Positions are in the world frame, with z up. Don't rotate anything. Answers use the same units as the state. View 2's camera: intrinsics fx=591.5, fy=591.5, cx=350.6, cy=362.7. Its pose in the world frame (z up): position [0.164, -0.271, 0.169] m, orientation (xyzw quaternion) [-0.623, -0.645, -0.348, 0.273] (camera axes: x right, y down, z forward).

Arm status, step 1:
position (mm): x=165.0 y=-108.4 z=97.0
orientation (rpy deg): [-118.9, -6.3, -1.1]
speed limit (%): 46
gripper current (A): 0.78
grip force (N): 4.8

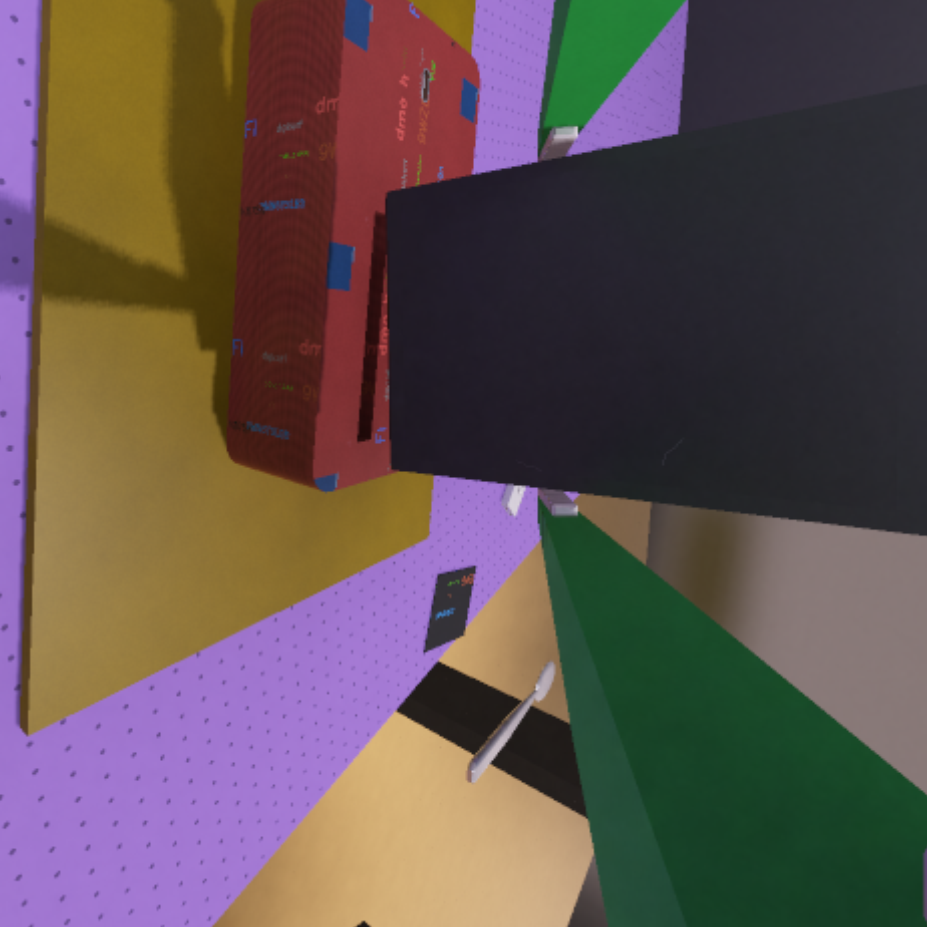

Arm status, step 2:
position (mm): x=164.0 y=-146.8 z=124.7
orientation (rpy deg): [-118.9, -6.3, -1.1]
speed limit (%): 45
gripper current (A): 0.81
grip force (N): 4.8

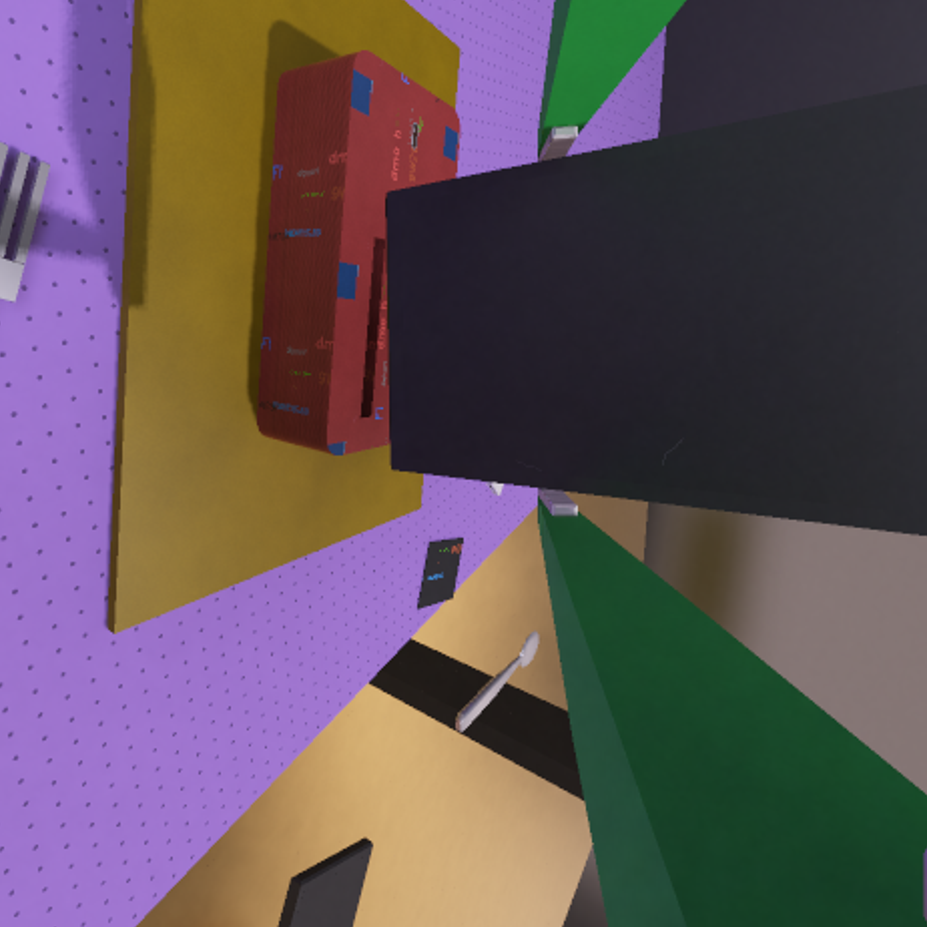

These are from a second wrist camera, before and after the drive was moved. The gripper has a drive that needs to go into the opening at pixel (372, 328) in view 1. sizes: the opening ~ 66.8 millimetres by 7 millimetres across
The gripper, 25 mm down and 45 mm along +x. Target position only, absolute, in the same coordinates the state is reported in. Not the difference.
x=209.0 y=-146.8 z=99.7
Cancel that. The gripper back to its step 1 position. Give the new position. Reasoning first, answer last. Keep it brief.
Now at x=164.0 y=-146.8 z=124.7
Move by x=1.0 y=38.4 z=-27.7
x: 164.0 + 1.0 = 165.0
y: -146.8 + 38.4 = -108.4
z: 124.7 - 27.7 = 97.0
Answer: x=165.0 y=-108.4 z=97.0
